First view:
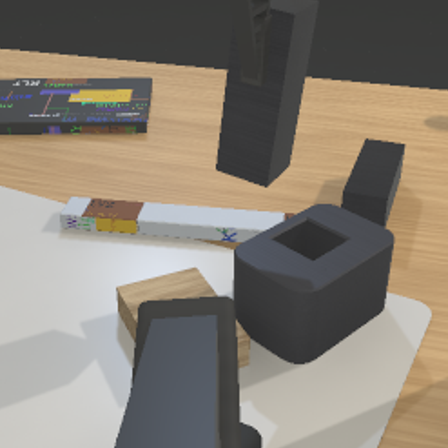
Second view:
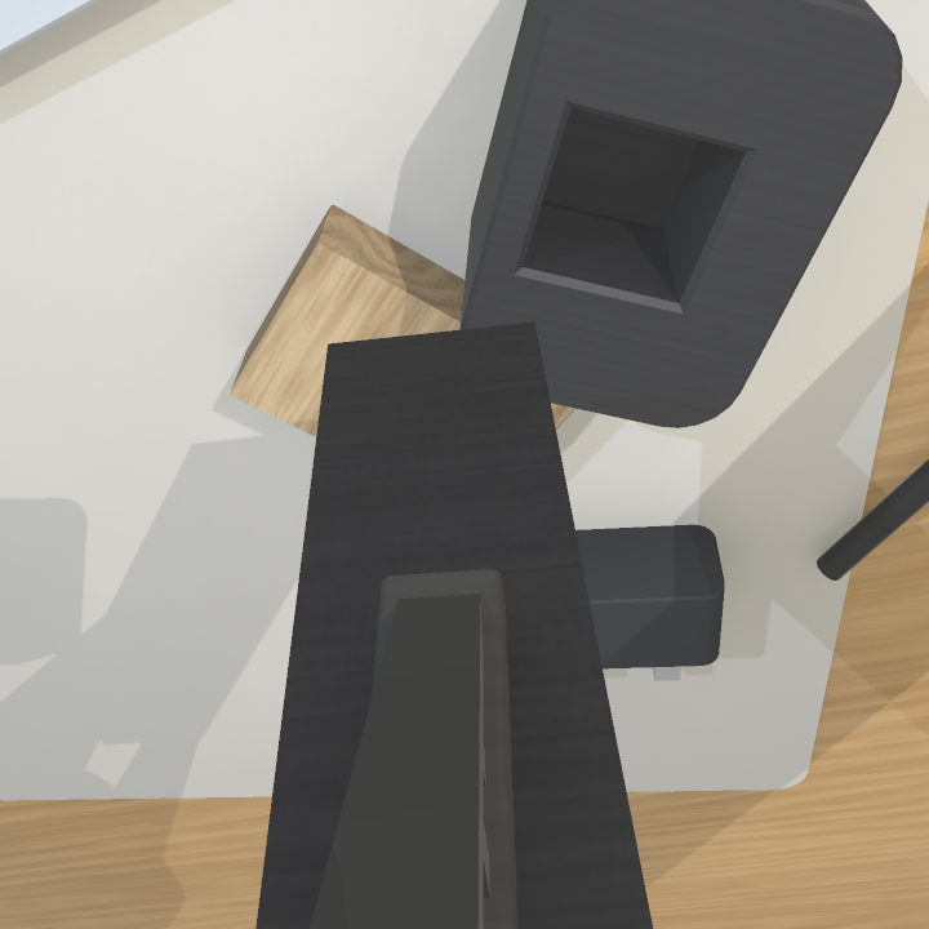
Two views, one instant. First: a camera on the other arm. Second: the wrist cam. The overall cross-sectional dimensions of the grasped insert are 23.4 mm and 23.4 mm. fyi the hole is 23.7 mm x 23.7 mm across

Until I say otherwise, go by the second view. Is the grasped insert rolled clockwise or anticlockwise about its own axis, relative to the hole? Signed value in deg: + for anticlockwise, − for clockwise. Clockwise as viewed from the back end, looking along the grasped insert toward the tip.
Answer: 18.5
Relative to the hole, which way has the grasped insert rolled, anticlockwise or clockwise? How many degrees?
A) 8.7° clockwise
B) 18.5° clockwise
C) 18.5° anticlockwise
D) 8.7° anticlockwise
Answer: C
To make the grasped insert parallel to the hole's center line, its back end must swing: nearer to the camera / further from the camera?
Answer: Further
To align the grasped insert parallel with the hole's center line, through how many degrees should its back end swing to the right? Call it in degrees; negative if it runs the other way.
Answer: -5.7
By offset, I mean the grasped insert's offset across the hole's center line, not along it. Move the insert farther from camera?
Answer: No
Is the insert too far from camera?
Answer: Yes
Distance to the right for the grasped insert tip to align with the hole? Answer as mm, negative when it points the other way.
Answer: 24.1
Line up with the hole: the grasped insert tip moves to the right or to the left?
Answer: Right
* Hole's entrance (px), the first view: (309, 237)
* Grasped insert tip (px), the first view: (253, 168)
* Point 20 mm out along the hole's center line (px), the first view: (313, 197)
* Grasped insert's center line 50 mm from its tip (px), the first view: (270, 52)
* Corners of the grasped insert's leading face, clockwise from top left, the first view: (215, 170), (240, 149), (289, 166), (266, 187)
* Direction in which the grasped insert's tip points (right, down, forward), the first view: [-0.10, 0.84, 0.54]
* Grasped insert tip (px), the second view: (442, 416)
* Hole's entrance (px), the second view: (629, 215)
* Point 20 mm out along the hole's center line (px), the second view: (641, 293)
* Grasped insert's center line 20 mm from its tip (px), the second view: (447, 530)
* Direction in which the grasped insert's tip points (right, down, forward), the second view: [-0.04, -0.63, 0.78]
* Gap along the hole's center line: 31.7 mm
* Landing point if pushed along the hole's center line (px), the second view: (457, 279)
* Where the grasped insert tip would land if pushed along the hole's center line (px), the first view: (251, 232)
